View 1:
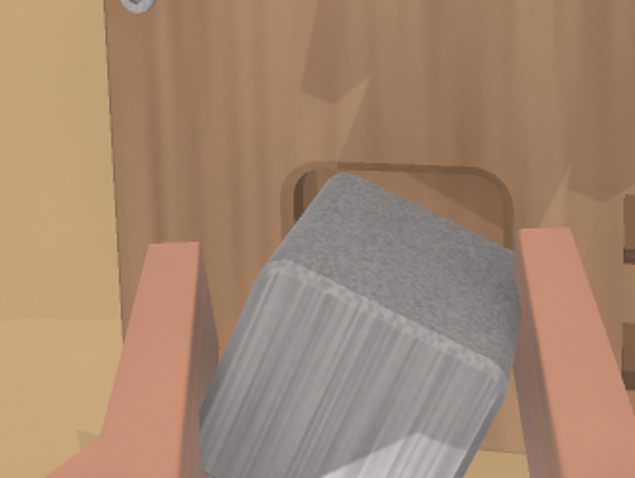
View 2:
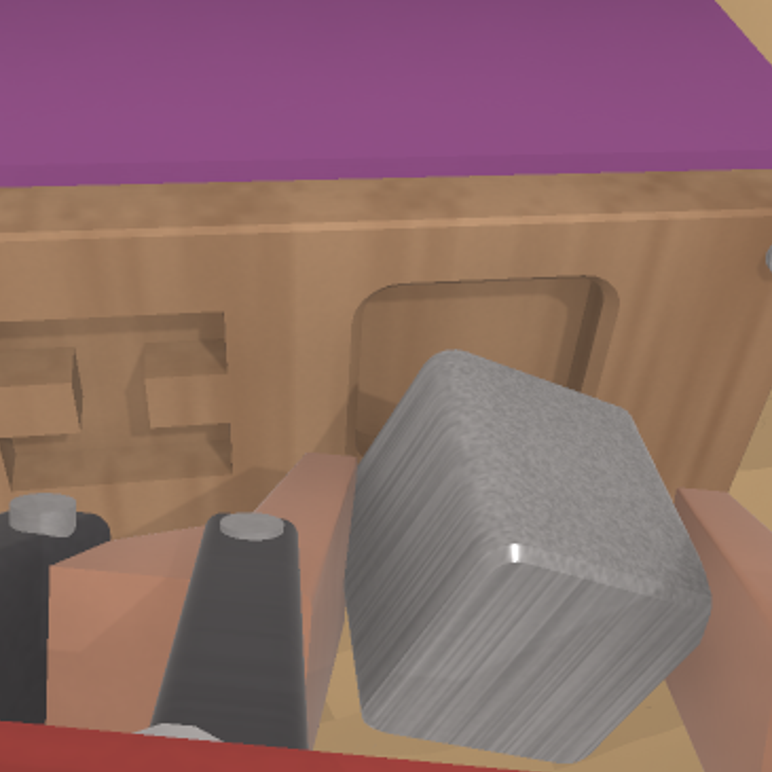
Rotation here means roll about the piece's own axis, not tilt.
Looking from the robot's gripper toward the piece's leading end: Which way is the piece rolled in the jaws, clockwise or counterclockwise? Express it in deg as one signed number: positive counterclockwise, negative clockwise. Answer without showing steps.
-25.3
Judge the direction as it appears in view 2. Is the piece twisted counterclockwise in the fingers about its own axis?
no
